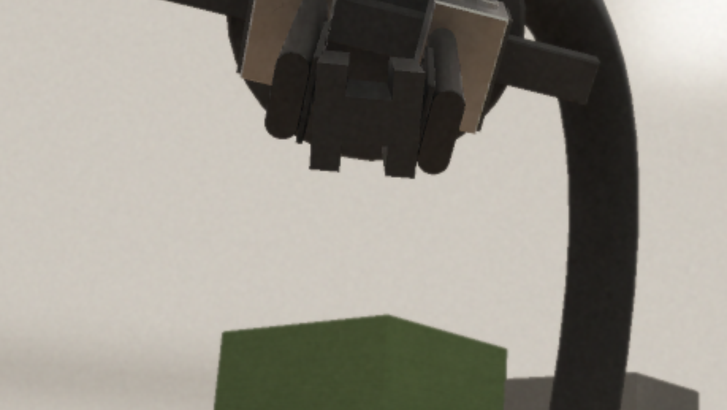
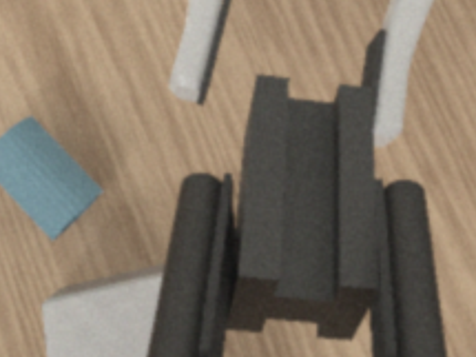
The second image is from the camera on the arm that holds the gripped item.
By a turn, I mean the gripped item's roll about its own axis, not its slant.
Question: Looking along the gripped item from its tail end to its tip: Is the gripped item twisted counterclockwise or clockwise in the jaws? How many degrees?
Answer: 8° clockwise
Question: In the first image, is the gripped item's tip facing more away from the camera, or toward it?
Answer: Toward
